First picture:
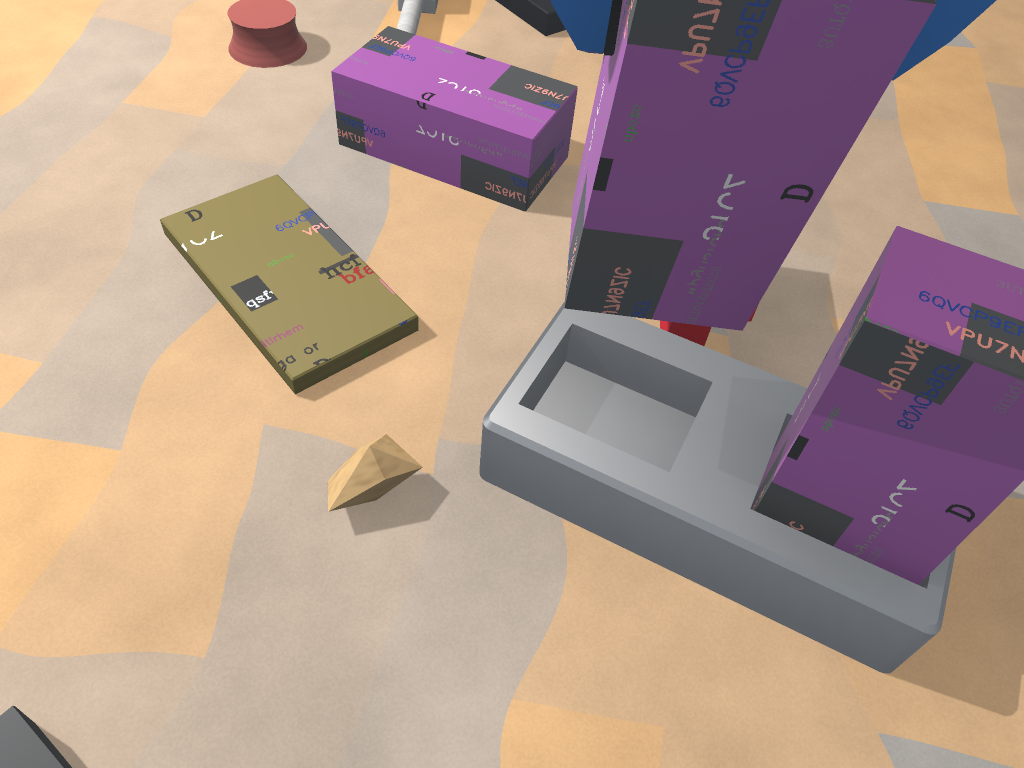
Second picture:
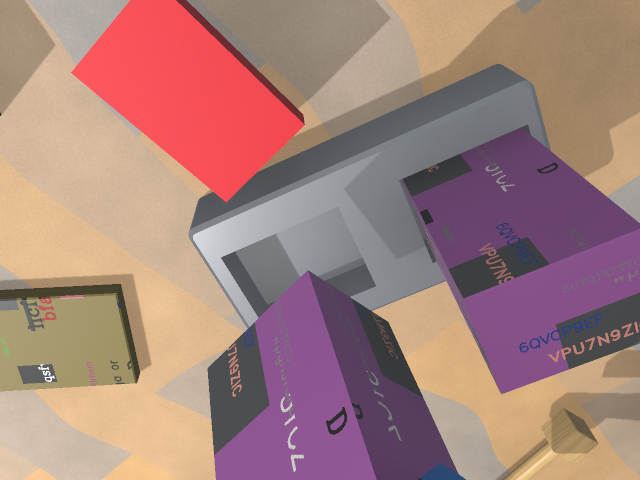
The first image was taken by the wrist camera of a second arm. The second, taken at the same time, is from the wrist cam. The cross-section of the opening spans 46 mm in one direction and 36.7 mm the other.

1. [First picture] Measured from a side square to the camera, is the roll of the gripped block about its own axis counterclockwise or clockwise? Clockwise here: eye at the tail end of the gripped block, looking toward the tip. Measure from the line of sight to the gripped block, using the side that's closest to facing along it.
counterclockwise
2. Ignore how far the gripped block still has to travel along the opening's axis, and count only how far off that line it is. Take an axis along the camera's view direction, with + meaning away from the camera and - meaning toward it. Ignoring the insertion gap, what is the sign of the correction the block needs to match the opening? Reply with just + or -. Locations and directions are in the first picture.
-
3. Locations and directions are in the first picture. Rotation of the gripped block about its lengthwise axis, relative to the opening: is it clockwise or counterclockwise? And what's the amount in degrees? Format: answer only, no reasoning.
counterclockwise, 23 deg
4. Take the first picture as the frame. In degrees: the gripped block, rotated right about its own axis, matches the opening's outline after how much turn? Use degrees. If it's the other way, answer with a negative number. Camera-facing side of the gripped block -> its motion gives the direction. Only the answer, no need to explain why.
-23
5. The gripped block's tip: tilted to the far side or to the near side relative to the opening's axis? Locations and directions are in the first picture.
far side
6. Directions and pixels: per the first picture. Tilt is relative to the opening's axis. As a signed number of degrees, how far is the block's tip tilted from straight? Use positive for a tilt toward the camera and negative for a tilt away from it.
-10°
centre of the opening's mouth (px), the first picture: [617, 392]
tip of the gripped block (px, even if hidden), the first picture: [653, 264]
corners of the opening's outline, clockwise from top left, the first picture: [572, 323], [712, 382], [669, 472], [518, 403]
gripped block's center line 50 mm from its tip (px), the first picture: [712, 109]
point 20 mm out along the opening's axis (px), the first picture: [629, 346]
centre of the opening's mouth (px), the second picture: [300, 272]
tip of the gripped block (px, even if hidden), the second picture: [299, 343]
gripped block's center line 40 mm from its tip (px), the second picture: [329, 460]
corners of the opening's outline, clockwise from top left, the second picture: [220, 257], [338, 206], [376, 286], [266, 330]
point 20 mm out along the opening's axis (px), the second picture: [302, 303]
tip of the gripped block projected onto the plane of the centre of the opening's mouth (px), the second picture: [294, 263]
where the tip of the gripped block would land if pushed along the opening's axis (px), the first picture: [622, 382]
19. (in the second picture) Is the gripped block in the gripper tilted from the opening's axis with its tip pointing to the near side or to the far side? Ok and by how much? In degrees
near side, 6 deg
